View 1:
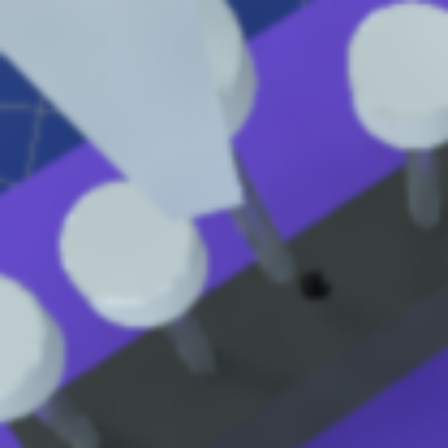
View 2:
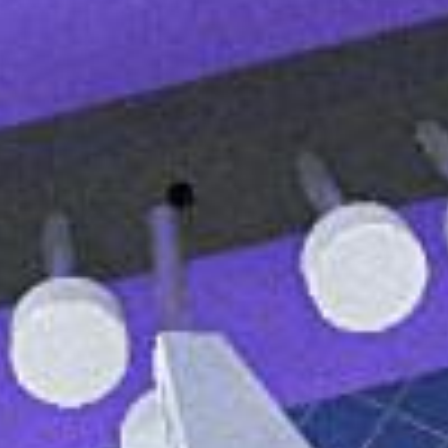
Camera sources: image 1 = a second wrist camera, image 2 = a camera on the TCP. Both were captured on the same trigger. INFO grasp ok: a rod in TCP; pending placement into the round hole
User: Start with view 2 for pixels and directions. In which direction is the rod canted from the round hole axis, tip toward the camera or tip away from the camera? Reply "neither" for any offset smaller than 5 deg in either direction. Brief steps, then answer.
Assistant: Tip at (162, 217)
30 mm back along its center line: (175, 327)
If it were straight, that would be at (190, 313)
The difference has a component of 9.6 px away from the camera
At about 7.34 px/mm, that's 9.6 / 7.34 = 1.3 mm
Its back end leans asin(1.3 / 30) = 2° that way, so its tip points toward the camera
Answer: neither

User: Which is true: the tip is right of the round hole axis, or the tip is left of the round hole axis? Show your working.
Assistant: Tip at (162, 217), round hole at (181, 196)
Gap along the axis ≈ 8.5 mm
Pushed straight in, it lands at (156, 194)
Its miss has a component of 23.8 px left
Scale that way ≈ 6.93 px/mm
Offset = 23.8 / 6.93 = 3.4 mm
Answer: Left

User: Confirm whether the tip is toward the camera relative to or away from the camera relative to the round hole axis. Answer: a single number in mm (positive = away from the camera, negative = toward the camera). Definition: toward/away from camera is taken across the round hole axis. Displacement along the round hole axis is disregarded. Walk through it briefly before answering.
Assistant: View 2: tip at (162, 217), round hole at (181, 196)
View 1: tip at (280, 268), round hole at (315, 285)
Let g be the gap along the axis, d the offset away from view 2's camera, and s the offset to the right in view 2
s ≈ -3.4 mm
In view 2 it looks 2.0 mm out along the axis: 0.39 g + 0.92 d + 0.02 s = 2.0
In view 1 it looks 3.4 mm out along the axis: 0.39 g - 0.86 d + 0.34 s = 3.4
Solving: g = 8.6 mm, d = -1.4 mm
Answer: -1.4
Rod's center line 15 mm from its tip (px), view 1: (258, 229)
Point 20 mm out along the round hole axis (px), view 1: (295, 223)
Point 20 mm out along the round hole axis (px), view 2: (200, 252)
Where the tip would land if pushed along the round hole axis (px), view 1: (289, 292)
